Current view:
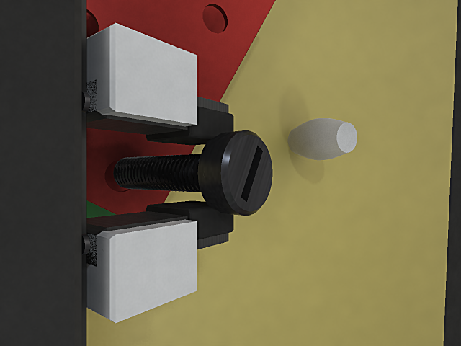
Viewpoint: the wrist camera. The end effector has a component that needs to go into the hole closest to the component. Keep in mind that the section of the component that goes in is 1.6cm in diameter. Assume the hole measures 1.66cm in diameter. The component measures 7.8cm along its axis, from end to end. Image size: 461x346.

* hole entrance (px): (121, 175)
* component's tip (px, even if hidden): (126, 173)
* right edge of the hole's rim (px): (138, 175)
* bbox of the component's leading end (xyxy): [113, 158, 138, 187]
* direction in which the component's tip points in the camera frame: [-0.78, 0.00, 0.63]
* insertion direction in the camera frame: [-0.51, -0.04, 0.86]
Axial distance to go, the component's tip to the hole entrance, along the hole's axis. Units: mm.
Hard to tell when looking along the axis: probably 0 to 17 mm. A look from the side would settle it.
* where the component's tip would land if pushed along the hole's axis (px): (125, 172)
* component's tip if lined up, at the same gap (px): (122, 176)
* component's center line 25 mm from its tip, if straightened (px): (139, 175)
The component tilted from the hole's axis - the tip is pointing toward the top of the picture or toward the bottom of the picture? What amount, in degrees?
1.8° down
